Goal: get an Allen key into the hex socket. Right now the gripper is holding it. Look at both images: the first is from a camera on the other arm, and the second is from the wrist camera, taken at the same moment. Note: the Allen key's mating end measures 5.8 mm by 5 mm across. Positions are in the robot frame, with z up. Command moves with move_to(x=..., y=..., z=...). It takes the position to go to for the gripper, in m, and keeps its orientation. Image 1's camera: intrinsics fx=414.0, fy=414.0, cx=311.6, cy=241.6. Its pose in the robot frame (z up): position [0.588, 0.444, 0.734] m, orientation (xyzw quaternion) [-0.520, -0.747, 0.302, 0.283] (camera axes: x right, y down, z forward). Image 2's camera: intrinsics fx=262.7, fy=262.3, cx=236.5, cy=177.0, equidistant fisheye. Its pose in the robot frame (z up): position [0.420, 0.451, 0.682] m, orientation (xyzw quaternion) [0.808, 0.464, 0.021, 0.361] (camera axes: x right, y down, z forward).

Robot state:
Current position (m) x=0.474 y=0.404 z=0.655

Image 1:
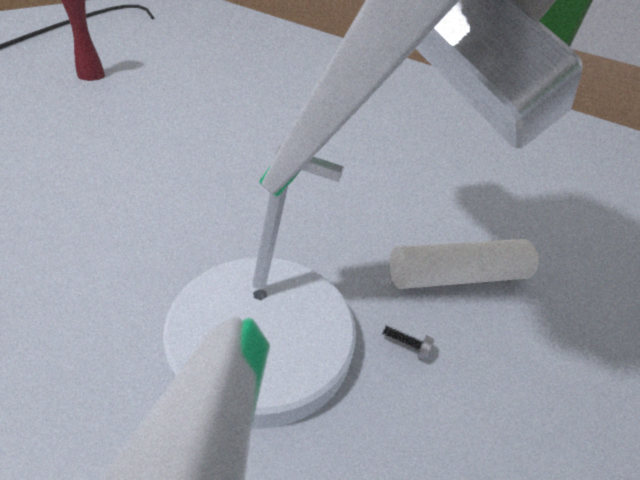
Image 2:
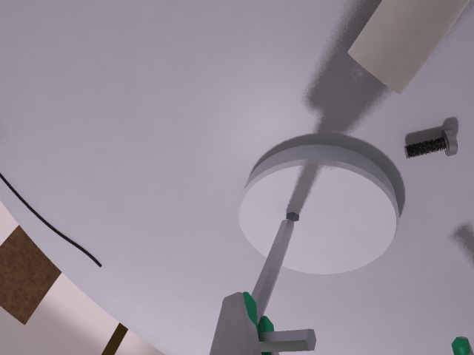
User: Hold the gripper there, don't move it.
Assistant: move_to(x=0.474, y=0.404, z=0.655)

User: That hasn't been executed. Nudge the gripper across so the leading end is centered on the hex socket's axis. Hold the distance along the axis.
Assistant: move_to(x=0.475, y=0.405, z=0.655)
